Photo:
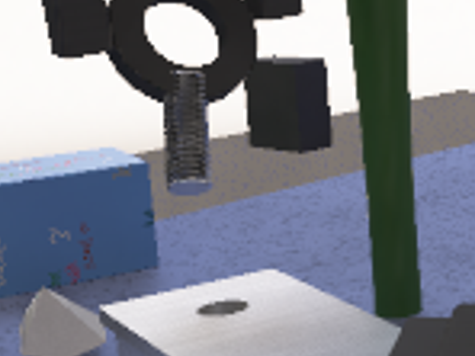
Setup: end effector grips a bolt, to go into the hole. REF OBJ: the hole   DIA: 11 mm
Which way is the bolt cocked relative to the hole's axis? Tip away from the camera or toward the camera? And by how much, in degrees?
32° toward
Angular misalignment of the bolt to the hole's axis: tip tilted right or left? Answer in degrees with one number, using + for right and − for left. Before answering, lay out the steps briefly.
Tip at (189, 188)
30 mm back along its center line: (183, 66)
If it were straight, that would be at (176, 54)
The difference has a component of 5.9 px right
At about 4.71 px/mm, that's 5.9 / 4.71 = 1.3 mm
Its tail end leans asin(1.3 / 30) = 2° that way, so its tip points left
So: -2
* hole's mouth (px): (223, 308)
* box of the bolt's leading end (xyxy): [166, 181, 211, 196]
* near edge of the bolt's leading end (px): (189, 181)
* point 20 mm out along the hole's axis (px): (214, 218)
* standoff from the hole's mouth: 24.3 mm
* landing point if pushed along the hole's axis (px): (199, 294)
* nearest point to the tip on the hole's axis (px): (212, 198)
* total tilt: 32°
